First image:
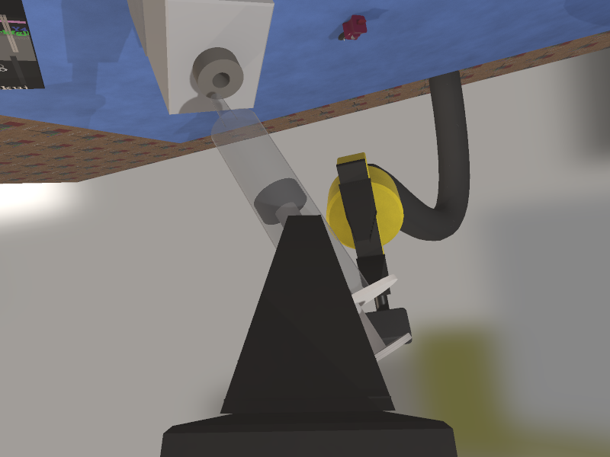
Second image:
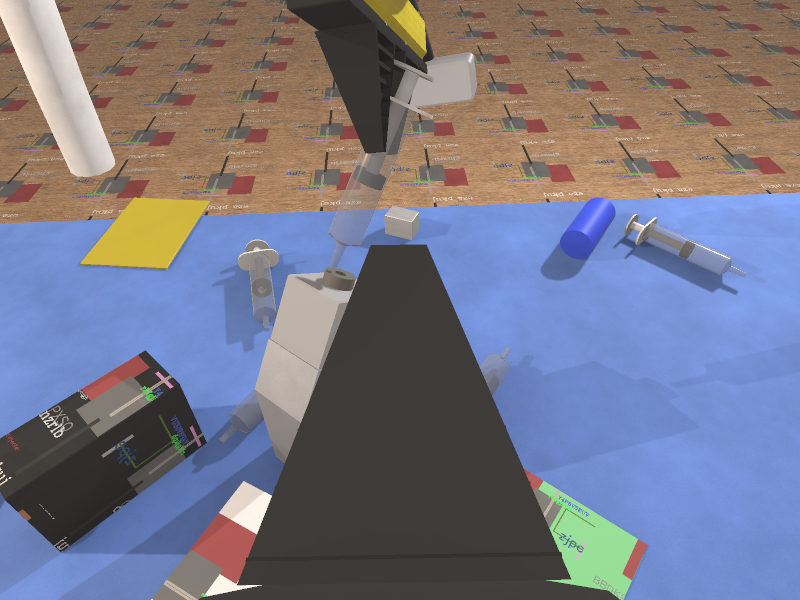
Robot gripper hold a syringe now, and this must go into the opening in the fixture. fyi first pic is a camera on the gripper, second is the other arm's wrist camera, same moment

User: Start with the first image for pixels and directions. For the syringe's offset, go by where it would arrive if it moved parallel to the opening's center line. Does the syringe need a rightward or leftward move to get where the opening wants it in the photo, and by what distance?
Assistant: Rightward, 4.5 mm

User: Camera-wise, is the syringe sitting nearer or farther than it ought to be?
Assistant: farther

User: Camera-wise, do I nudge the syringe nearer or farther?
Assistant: nearer

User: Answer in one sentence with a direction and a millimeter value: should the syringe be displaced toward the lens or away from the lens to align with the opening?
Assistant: It should be displaced 3.2 mm toward the lens.

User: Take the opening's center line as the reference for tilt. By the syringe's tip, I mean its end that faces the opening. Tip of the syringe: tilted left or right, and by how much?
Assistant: Left by 6°

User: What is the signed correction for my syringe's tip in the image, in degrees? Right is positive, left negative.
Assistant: 6°

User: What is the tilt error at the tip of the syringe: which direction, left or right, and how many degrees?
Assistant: Left, 6°

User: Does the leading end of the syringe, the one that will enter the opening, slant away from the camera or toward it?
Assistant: toward
